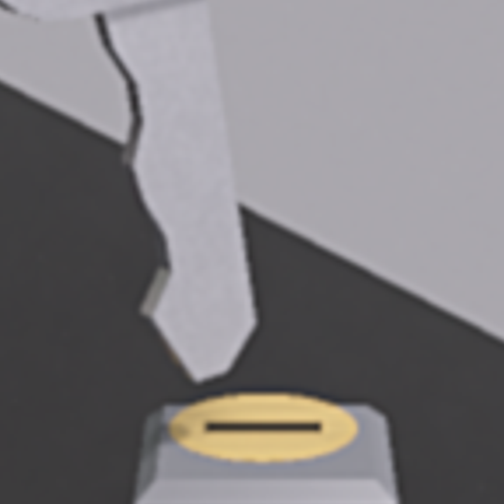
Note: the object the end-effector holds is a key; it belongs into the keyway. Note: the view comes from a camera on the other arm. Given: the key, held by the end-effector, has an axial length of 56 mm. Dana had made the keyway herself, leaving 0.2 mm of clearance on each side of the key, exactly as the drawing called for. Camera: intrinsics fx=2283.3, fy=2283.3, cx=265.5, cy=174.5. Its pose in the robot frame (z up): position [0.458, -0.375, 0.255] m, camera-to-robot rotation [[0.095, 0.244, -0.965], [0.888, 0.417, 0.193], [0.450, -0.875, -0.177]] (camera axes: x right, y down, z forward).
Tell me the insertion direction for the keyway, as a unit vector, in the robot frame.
[0.00, 0.45, -0.89]
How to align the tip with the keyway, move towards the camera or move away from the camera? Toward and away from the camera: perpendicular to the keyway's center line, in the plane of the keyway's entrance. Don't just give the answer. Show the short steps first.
Tip at (205, 373), keyway at (263, 427)
Gap along the axis ≈ 5.5 mm
Pushed straight in, it lands at (205, 440)
Its miss has a component of 13.1 px towards the camera
Scale that way ≈ 4.56 px/mm
Offset = 13.1 / 4.56 = 2.9 mm
=> away
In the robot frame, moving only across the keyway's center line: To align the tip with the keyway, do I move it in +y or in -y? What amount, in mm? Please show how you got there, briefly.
Move right ≈ 4.5 mm, along [0.08, 0.89, 0.45]
Move away from the camera ≈ 2.9 mm, along [-1.00, 0.07, 0.04]
y: 4.5 × 0.89 + 2.9 × 0.07 = 4.2 mm
=> +y, 4.2 mm
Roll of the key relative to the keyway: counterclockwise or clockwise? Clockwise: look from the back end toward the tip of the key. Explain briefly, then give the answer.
Across its tip, its midline runs from (190, 378) to (220, 368)
Matched to the keyway, that would run from (188, 375) to (222, 370)
So it's rolled about 30° counterclockwise
=> counterclockwise
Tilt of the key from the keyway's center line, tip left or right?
right
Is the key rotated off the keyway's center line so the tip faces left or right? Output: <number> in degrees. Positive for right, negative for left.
8
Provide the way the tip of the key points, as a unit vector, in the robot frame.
[0.00, 0.57, -0.82]
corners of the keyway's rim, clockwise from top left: (204, 421), (321, 421), (322, 433), (203, 433)
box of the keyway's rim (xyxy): [203, 421, 322, 433]
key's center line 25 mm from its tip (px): (155, 56)
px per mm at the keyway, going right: 12.7
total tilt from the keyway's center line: 8 deg
